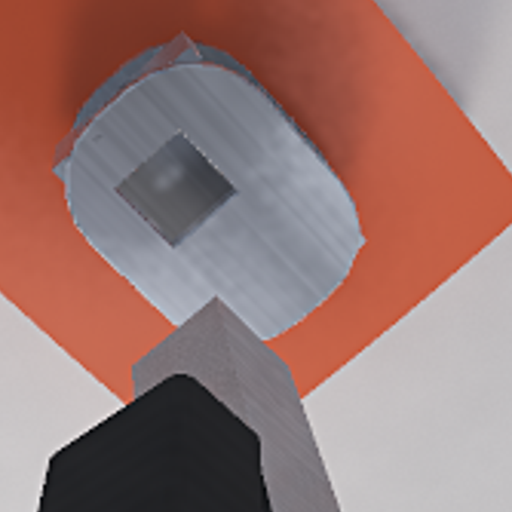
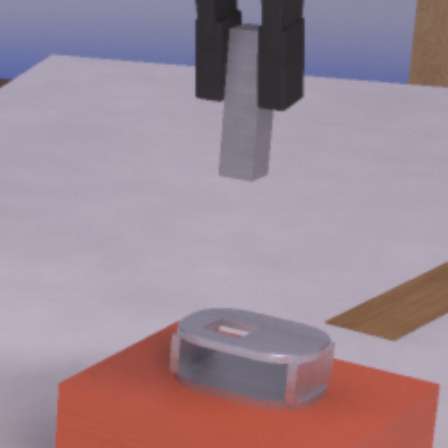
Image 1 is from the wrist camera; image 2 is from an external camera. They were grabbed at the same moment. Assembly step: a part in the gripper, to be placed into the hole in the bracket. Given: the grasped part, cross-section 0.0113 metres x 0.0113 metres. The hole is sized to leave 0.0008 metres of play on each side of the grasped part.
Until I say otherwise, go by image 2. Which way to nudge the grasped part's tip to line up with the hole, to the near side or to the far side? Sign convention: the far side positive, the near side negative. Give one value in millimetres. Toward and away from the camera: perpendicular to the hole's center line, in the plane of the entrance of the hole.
0.6
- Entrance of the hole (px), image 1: (177, 190)
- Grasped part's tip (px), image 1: (210, 366)
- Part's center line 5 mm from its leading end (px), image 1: (216, 392)
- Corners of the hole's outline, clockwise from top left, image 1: (116, 189), (180, 132), (237, 192), (173, 246)
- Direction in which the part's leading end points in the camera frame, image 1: [-0.11, -0.28, 0.95]
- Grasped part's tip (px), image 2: (243, 175)
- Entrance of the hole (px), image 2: (231, 327)
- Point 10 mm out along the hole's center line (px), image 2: (233, 298)
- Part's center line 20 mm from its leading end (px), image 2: (248, 113)
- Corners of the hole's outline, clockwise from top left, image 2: (203, 327), (222, 317), (258, 326), (240, 337)
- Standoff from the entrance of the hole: 51.4 mm
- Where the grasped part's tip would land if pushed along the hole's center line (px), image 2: (230, 327)
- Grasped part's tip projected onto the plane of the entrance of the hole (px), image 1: (173, 193)
